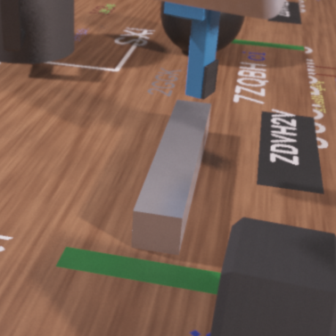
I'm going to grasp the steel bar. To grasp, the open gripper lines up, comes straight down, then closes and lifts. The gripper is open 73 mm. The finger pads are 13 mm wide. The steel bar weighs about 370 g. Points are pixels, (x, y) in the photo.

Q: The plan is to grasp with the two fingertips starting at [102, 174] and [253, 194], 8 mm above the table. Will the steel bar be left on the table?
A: No.
